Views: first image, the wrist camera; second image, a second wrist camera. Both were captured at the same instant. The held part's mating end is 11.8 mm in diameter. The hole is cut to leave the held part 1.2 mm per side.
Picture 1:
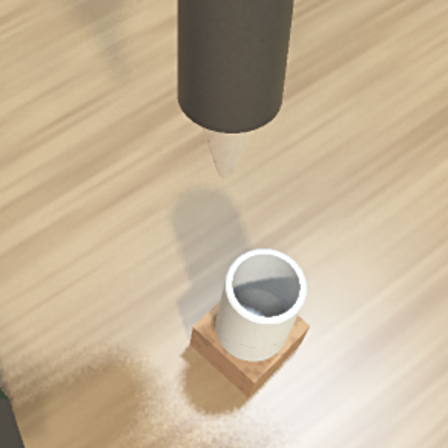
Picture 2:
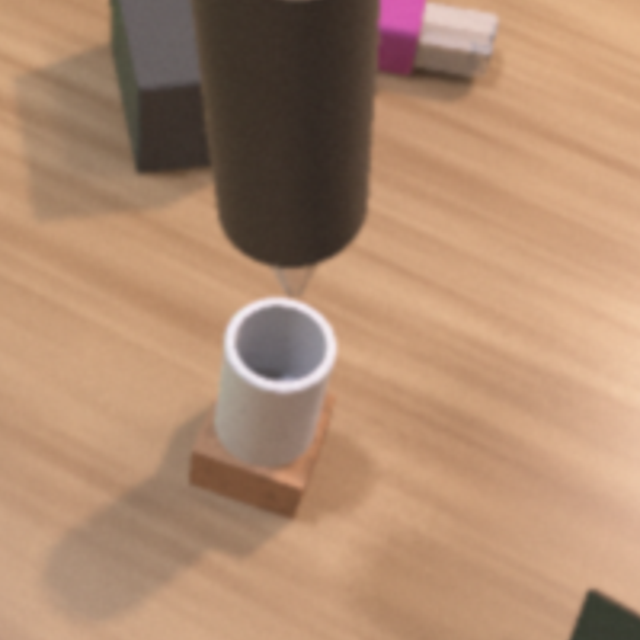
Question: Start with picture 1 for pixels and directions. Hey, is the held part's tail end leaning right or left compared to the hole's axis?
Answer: Left

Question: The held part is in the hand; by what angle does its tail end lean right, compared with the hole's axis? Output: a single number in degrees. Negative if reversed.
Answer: -4.9

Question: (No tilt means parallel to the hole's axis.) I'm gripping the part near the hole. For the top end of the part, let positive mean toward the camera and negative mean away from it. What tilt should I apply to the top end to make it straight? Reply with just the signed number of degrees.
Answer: 8.7

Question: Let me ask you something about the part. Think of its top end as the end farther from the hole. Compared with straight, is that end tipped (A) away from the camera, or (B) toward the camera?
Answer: A

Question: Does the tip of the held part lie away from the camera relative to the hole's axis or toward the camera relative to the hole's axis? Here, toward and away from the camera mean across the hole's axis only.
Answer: Away

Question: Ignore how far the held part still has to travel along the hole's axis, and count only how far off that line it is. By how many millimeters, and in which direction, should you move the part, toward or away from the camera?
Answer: 4.2 mm toward the camera

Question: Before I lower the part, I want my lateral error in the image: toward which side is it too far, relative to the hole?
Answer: The left.

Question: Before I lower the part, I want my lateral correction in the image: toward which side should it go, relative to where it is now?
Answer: The right.
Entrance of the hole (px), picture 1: (266, 285)
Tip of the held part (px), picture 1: (224, 173)
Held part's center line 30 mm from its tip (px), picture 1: (232, 45)
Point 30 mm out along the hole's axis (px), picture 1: (289, 216)
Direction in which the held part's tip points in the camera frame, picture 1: [0.01, 0.63, 0.78]
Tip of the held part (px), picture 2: (294, 290)
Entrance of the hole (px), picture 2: (280, 343)
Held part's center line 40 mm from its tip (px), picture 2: (288, 86)
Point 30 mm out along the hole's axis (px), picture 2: (305, 215)
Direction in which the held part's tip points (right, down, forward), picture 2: [0.11, 0.39, 0.91]
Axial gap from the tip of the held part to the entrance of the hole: 31.8 mm
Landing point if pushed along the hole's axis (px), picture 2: (269, 418)
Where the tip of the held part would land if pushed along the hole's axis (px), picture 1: (210, 251)
